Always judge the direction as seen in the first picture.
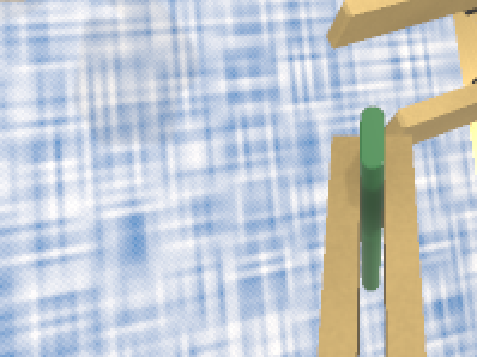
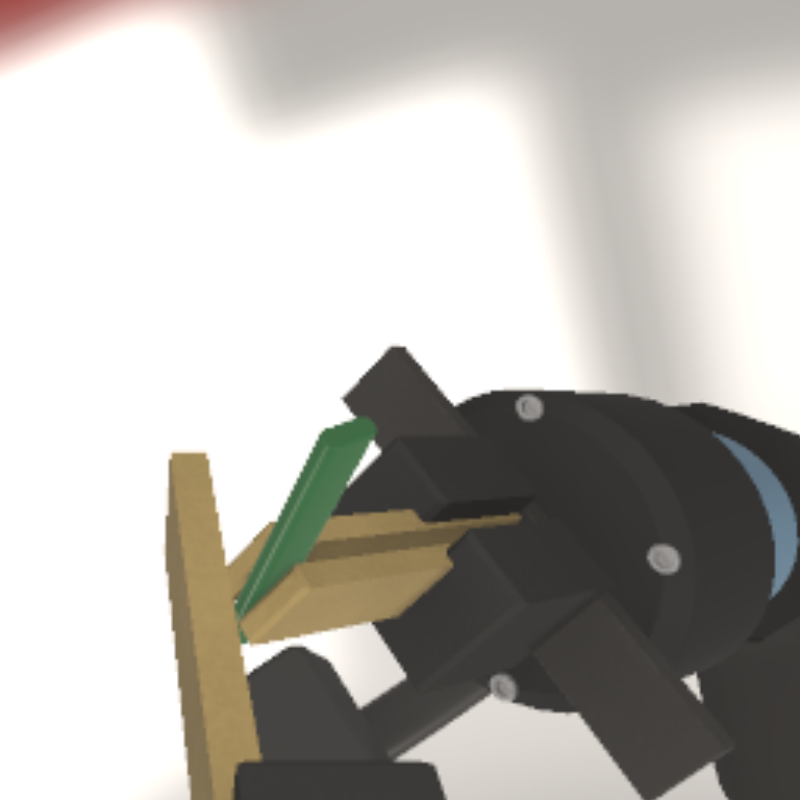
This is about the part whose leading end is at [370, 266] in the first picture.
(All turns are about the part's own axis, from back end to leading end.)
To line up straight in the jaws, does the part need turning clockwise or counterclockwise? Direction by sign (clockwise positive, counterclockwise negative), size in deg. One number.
0
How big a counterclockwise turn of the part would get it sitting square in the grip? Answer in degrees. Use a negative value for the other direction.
0
